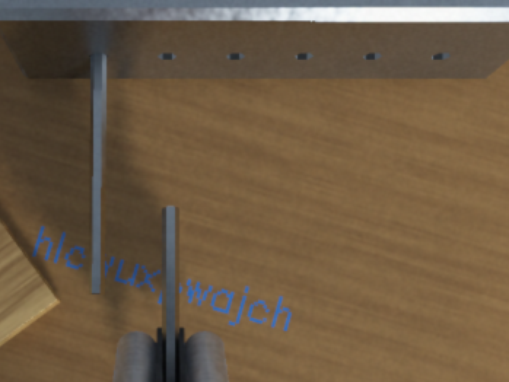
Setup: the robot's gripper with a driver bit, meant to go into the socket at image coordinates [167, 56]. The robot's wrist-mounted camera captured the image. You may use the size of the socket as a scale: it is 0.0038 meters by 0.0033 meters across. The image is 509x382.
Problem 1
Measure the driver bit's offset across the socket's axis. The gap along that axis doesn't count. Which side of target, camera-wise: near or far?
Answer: Near.
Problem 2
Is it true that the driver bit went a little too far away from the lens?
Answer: No
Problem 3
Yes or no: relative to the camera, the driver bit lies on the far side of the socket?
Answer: No
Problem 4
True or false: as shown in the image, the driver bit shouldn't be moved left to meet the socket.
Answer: False
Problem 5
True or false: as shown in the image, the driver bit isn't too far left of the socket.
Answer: True
